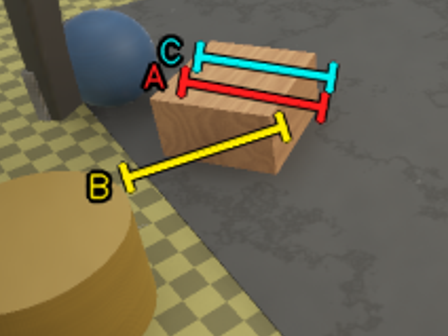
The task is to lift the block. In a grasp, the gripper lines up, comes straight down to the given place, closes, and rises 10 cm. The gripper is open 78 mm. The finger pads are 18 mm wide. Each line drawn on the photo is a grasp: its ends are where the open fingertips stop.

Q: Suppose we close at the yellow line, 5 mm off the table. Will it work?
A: No.
